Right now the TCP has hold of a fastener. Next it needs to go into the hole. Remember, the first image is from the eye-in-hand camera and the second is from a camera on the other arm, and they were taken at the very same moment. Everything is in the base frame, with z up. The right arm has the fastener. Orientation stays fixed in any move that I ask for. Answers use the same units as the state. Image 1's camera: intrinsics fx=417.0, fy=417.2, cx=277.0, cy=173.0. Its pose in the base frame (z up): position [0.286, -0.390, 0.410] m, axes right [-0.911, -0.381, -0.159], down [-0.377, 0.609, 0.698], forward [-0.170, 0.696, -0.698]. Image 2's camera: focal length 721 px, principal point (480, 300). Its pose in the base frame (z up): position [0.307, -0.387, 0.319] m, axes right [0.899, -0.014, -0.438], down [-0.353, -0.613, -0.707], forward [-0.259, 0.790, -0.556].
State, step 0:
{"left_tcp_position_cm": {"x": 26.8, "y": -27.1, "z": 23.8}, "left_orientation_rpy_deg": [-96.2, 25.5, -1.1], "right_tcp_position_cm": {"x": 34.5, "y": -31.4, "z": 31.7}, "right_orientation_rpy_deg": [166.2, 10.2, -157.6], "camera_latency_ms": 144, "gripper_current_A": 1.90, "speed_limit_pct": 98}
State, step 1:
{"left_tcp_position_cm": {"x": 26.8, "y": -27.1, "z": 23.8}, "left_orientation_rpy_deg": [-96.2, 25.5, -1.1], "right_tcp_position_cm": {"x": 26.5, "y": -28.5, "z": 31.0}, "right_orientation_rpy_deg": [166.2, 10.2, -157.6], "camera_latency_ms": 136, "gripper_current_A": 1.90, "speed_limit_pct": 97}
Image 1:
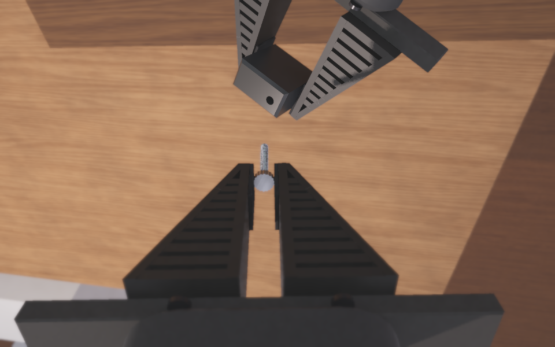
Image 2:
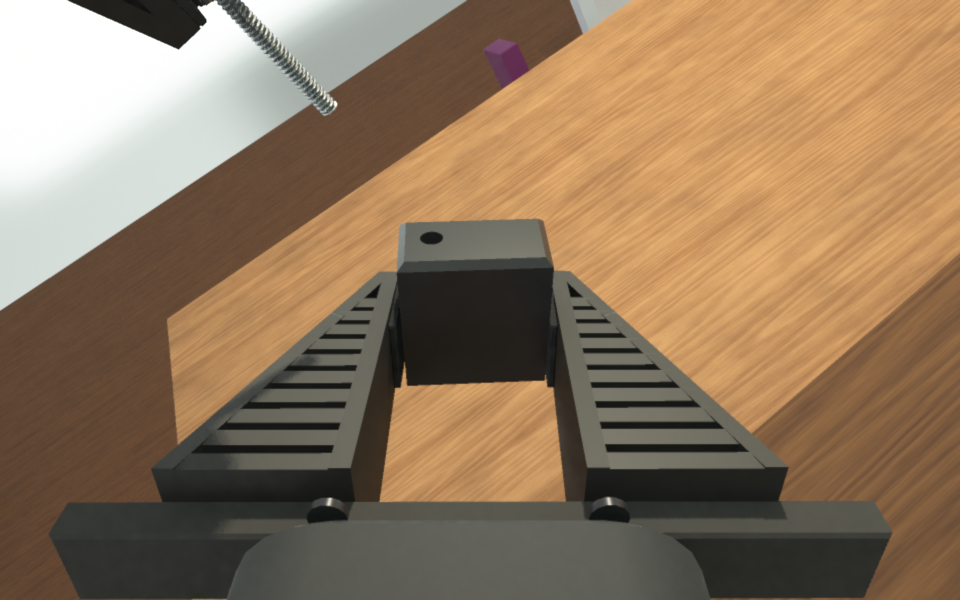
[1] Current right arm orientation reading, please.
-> [166.2, 10.2, -157.6]
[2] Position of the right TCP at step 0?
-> {"x": 34.5, "y": -31.4, "z": 31.7}
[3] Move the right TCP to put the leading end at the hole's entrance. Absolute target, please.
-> {"x": 26.8, "y": -28.7, "z": 28.3}
